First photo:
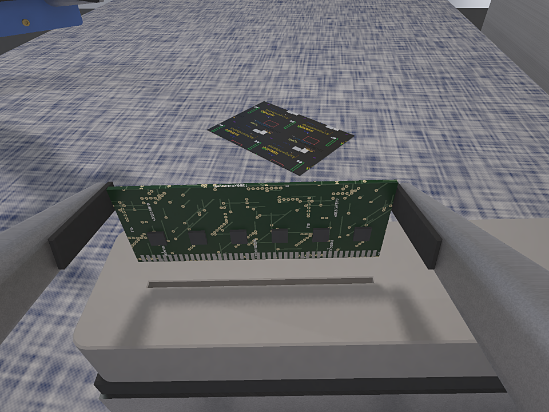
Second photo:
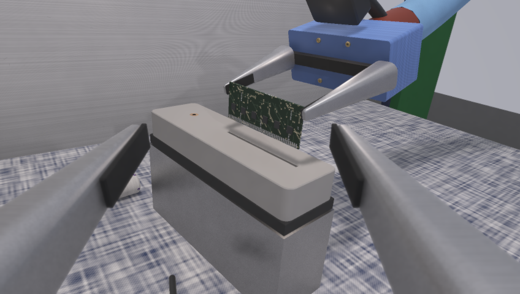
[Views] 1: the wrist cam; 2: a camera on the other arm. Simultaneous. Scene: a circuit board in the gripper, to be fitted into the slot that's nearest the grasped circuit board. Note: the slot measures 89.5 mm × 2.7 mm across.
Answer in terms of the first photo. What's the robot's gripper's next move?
It's lined up and straight, so slide it straight in.

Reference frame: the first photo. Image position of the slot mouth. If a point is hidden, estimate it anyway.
[260, 282]

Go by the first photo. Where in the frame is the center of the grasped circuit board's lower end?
[258, 258]

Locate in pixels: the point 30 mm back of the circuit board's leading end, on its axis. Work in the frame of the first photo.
[252, 195]

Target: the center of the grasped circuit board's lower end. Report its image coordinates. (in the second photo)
[260, 131]

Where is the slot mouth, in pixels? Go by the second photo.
[259, 147]

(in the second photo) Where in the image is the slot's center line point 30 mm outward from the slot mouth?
[261, 115]

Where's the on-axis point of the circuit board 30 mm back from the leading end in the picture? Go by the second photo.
[263, 98]

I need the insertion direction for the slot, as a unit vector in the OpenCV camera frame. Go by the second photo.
[-0.07, 0.91, 0.40]

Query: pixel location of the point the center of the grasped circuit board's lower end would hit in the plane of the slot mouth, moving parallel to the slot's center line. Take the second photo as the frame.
[259, 147]

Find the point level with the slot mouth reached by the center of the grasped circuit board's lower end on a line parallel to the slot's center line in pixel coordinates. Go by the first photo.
[260, 282]
